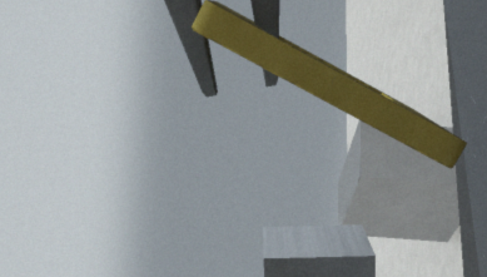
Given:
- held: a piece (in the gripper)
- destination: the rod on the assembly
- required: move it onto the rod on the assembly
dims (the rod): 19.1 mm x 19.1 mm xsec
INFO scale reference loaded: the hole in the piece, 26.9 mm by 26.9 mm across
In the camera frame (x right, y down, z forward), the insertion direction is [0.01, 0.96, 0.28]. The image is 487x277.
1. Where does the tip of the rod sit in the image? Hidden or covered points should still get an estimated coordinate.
(316, 240)

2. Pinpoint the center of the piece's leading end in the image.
(315, 88)

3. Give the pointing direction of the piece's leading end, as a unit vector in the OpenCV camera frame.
[-0.47, 0.86, 0.20]

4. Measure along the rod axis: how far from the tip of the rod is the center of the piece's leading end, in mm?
26.7 mm

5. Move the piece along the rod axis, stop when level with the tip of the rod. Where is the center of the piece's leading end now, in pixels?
(316, 231)

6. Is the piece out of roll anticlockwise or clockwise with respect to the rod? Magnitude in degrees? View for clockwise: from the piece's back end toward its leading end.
0.0 degrees

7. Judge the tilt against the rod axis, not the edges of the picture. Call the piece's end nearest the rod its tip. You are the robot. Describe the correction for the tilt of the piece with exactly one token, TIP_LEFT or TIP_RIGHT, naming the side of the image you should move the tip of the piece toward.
TIP_RIGHT

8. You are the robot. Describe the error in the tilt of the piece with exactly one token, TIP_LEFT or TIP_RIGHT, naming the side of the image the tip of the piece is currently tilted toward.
TIP_LEFT

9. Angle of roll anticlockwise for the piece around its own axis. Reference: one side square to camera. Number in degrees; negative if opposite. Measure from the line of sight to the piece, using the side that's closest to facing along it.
6.2

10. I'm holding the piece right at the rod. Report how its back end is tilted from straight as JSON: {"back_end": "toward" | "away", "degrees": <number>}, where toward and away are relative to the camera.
{"back_end": "away", "degrees": 3.5}

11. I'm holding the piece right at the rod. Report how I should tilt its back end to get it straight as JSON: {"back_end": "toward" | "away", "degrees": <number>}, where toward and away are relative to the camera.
{"back_end": "toward", "degrees": 3.5}

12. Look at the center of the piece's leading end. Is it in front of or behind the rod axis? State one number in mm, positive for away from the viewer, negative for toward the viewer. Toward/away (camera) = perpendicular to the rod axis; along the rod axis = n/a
5.7

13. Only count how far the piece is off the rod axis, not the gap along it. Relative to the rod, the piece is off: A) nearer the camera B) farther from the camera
B

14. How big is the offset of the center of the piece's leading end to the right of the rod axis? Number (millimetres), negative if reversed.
0.0

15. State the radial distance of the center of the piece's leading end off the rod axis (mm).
5.7
